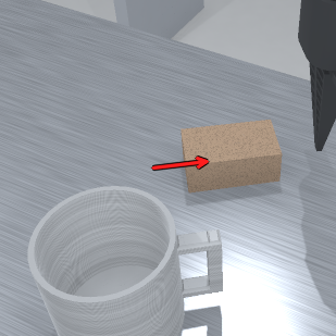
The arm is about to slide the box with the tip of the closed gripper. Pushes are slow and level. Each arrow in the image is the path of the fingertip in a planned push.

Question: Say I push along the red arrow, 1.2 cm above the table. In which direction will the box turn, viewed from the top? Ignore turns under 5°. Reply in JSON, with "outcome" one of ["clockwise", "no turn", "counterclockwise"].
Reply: {"outcome": "no turn"}
